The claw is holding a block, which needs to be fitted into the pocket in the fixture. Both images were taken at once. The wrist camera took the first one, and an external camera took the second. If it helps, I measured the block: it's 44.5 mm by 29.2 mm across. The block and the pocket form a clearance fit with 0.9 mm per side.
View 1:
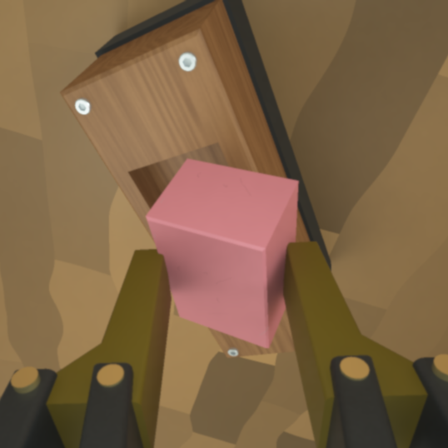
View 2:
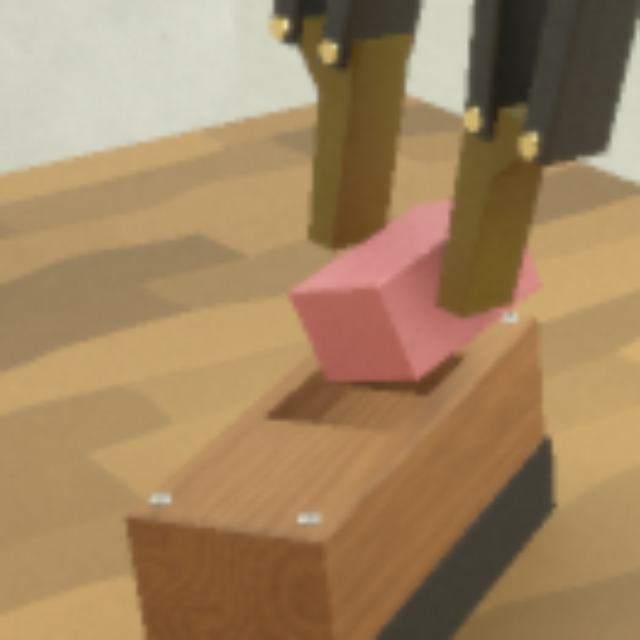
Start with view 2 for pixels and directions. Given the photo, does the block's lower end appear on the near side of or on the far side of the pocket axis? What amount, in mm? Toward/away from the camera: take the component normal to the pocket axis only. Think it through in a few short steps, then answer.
View 2: leading end at [436, 335], pocket at [368, 385]
View 1: leading end at [246, 228], pocket at [202, 218]
Let g be the gap along the axis, d the offset away from view 2's camera, and s the offset to the right in view 2
s ≈ 16.4 mm
In view 2 it looks 9.9 mm out along the axis: 0.92 g + 0.38 d - 0.01 s = 9.9
In view 1 it looks 12.7 mm across the axis (right is positive): -0.89 d + 0.45 s = 12.7
Solving: g = 13.4 mm, d = -6.0 mm
Answer: near side, 6.0 mm

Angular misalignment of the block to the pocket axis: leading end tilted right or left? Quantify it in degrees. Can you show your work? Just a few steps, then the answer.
Leading end at [436, 335]
20 mm back along its center line: [402, 252]
If it were straight, that would be at [430, 248]
The difference has a component of 28.1 px left
At about 4.57 px/mm, that's 28.1 / 4.57 = 6.1 mm
Its back end leans asin(6.1 / 20) = 18° that way, so its leading end points right
Answer: right, 18°

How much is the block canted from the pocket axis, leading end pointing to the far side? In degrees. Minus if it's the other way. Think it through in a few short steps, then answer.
If it were straight, the block would be seen about 69° from end-on
It's seen about 73° from end-on
Its back end leans 73 - 69 = 4° to the far side, so its leading end points to the near side
Answer: -4

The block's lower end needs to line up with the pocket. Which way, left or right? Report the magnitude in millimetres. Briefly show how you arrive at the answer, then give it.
Leading end at [436, 335], pocket at [368, 385]
Gap along the axis ≈ 13.3 mm
Pushed straight in, it lands at [441, 390]
Its miss has a component of 72.3 px right
Scale that way ≈ 4.4 px/mm
Offset = 72.3 / 4.4 = 16.4 mm
Answer: left, 16.4 mm

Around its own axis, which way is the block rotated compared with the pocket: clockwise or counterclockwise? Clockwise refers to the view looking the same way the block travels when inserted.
clockwise

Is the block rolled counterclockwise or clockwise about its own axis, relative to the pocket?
clockwise

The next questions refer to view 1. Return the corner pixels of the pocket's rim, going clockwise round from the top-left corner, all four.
[127, 171], [218, 142], [270, 260], [190, 275]

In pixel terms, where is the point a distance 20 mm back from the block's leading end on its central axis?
[216, 283]

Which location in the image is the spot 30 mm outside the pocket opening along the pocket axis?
[181, 283]

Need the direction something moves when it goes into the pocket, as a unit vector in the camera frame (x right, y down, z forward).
[0.20, -0.66, 0.72]

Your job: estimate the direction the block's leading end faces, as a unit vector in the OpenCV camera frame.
[0.44, -0.73, 0.52]

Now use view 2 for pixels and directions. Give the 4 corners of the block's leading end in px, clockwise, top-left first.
[332, 383], [454, 294], [539, 287], [417, 380]

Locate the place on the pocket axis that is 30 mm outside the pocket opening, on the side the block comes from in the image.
[355, 258]

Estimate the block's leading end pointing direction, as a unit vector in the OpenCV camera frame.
[0.33, 0.80, 0.50]

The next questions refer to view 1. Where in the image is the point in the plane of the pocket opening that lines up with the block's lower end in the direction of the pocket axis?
[251, 201]
